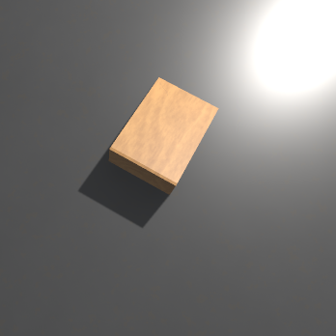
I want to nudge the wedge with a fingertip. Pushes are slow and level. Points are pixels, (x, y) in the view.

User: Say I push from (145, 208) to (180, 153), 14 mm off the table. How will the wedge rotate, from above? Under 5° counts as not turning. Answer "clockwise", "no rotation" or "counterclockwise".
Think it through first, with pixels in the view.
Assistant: In the view, it goes mostly up.
The center of mass is at (158, 142).
The push's line passes right of the center of mass.
Pushing up, right of the center of mass, turns it counterclockwise.
Answer: counterclockwise
